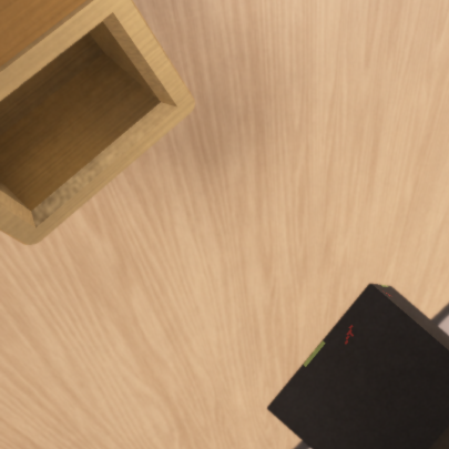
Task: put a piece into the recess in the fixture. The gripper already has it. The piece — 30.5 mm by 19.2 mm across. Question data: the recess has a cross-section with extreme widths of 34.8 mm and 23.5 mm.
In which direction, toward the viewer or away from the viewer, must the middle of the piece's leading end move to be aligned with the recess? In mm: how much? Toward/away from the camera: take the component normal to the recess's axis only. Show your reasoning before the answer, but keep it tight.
Leading end at (332, 342), recess at (71, 128)
Gap along the axis ≈ 62.3 mm
Pushed straight in, it lands at (127, 155)
Its miss has a component of 57.3 px away from the viewer
Scale that way ≈ 3.81 px/mm
Offset = 57.3 / 3.81 = 15.0 mm
Answer: 15.0 mm toward
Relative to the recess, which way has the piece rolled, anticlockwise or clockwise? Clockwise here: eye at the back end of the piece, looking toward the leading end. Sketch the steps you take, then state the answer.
Across its leading end, its midline runs from (284, 399) to (381, 283)
Matched to the recess, that would run from (278, 400) to (383, 287)
So it's rolled about 18° anticlockwise
Answer: Anticlockwise
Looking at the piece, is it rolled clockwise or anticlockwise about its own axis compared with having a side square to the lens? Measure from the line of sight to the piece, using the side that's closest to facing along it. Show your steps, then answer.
Across its leading end, its midline runs from (284, 399) to (381, 283)
Square to the camera, that would run from (279, 401) to (383, 286)
So it's rolled about 14° anticlockwise
Answer: Anticlockwise
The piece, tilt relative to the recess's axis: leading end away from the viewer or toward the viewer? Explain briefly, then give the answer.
If it were straight, the piece would be seen about 74° from end-on
It's seen about 80° from end-on
Its back end leans 80 - 74 = 6° away from the viewer, so its leading end points toward the viewer
Answer: Toward
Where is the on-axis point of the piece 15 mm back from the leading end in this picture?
(389, 392)
